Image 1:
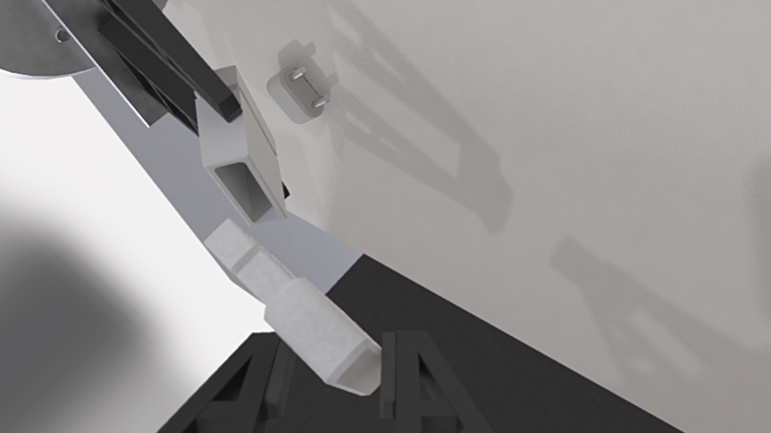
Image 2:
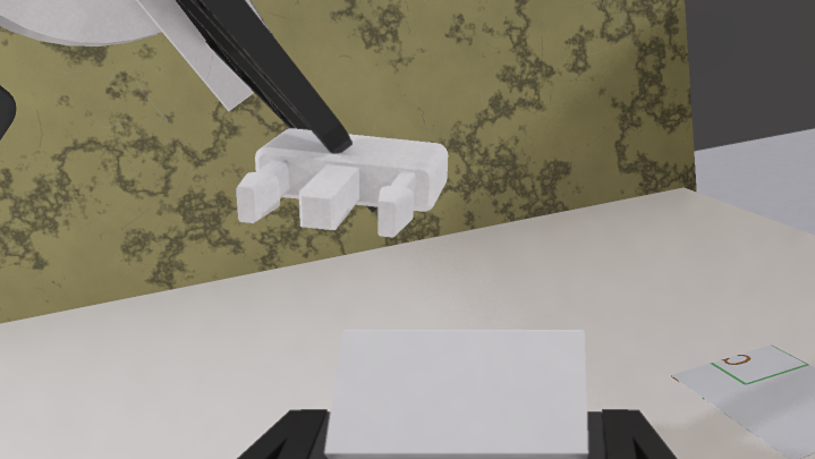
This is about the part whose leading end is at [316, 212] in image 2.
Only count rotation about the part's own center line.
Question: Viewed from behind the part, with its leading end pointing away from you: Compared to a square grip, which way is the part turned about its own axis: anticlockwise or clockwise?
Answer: anticlockwise

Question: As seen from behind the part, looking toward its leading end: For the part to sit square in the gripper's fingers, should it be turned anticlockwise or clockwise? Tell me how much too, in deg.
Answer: clockwise, 10°

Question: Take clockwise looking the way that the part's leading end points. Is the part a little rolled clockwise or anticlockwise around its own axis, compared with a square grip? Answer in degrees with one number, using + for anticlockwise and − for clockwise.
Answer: 10
